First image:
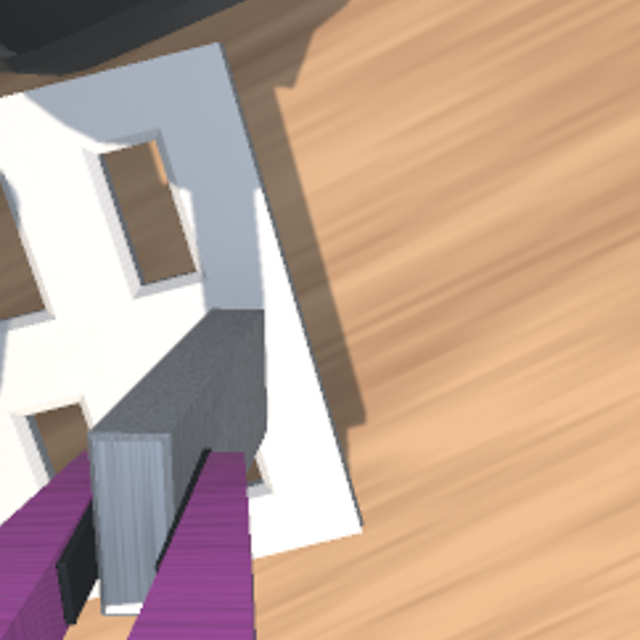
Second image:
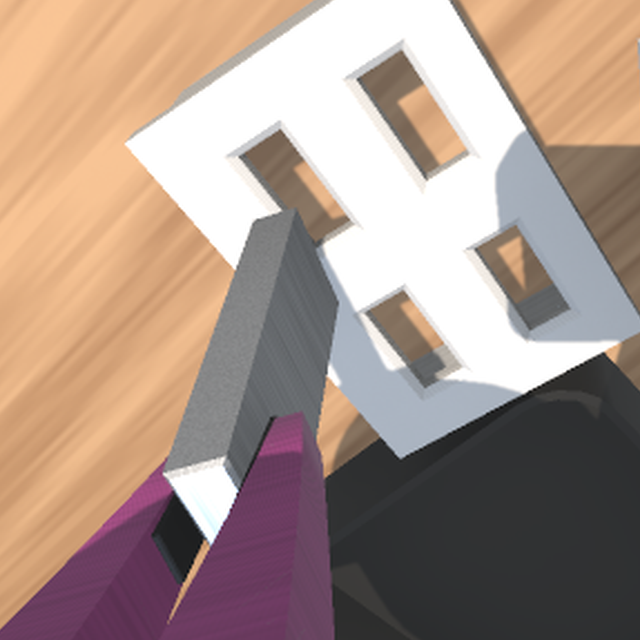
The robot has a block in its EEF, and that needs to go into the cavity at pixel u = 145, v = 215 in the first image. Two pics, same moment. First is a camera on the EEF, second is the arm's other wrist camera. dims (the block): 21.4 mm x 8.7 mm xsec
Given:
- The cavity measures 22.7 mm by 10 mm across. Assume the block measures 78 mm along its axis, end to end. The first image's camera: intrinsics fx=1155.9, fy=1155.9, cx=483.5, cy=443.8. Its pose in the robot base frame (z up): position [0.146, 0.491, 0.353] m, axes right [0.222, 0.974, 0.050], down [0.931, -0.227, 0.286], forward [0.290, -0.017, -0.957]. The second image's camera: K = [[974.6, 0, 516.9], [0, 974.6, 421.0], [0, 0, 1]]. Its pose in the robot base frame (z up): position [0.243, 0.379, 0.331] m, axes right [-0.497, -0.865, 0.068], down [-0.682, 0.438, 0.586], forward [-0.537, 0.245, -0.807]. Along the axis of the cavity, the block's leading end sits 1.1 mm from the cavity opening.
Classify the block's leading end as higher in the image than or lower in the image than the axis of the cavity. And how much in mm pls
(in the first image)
26 mm lower

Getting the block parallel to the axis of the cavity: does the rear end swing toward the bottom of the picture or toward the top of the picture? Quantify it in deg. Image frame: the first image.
0.0 degrees

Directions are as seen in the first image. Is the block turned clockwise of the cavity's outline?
Yes.

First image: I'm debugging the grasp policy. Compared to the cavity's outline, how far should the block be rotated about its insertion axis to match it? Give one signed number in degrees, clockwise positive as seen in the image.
-15.0°

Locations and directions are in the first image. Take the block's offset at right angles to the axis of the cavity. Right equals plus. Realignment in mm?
-14 mm

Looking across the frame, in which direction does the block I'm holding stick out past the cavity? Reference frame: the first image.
To the right.

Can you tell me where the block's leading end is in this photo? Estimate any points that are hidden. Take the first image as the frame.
(241, 369)

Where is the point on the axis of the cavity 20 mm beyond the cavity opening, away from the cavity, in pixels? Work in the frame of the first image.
(115, 228)

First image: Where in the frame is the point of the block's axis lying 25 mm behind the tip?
(216, 405)

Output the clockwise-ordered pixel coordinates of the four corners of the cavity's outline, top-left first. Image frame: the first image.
(94, 155), (152, 140), (195, 273), (138, 287)

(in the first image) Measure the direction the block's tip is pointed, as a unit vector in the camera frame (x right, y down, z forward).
[-0.05, -0.29, 0.96]

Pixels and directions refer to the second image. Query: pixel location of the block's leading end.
(297, 260)

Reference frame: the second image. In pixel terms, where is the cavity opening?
(414, 344)

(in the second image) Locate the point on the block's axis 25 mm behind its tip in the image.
(281, 325)

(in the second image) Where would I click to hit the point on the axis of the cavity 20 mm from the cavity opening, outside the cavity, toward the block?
(412, 398)

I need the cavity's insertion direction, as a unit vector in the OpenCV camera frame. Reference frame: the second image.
[-0.07, -0.59, 0.81]

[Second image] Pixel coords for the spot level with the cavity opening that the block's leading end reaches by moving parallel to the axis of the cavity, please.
(298, 258)

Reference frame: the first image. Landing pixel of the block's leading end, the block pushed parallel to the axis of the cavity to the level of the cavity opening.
(242, 367)
